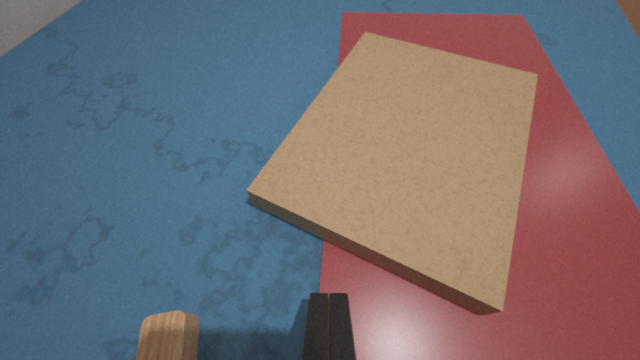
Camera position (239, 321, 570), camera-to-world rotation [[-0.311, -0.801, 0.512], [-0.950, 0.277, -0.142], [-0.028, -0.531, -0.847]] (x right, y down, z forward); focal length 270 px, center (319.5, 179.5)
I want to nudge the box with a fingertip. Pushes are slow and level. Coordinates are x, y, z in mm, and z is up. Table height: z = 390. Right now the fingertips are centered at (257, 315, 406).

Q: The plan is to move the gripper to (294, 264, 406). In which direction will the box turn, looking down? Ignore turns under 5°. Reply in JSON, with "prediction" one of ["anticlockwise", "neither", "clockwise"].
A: {"prediction": "neither"}
